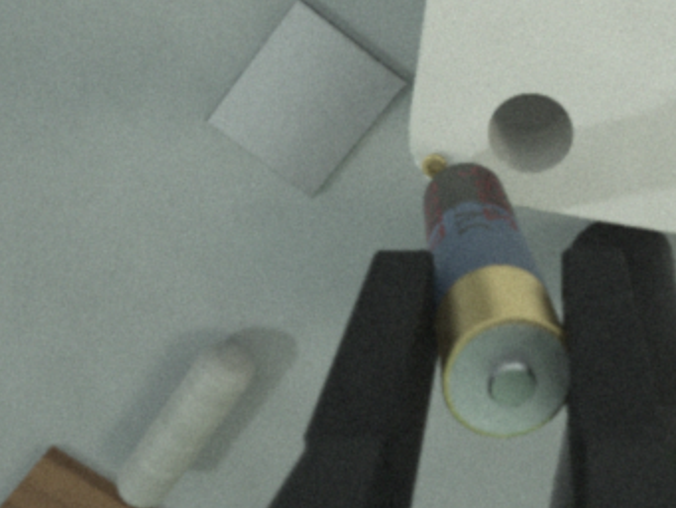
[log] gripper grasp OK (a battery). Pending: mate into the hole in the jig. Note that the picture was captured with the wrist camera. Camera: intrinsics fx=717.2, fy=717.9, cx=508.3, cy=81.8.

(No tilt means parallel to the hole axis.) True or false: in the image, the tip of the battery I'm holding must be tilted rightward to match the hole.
True

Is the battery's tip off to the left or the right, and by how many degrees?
The left, 10°

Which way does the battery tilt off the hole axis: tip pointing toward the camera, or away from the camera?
away

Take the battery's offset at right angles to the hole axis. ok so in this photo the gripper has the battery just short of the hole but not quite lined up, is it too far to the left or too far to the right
too far to the left

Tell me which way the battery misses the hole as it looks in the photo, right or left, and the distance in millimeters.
Left, 10.1 millimeters

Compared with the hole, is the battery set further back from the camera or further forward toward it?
Further back

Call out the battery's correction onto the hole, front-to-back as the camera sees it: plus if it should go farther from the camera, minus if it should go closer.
-11.8 mm

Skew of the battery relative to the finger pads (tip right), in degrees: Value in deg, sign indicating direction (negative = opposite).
-10
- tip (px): [464, 201]
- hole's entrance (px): [530, 133]
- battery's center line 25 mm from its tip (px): [481, 268]
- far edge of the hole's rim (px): [526, 173]
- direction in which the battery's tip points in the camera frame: [-0.16, -0.21, 0.97]
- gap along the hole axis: 4.4 mm
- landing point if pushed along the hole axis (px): [466, 190]
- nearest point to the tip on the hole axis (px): [530, 143]
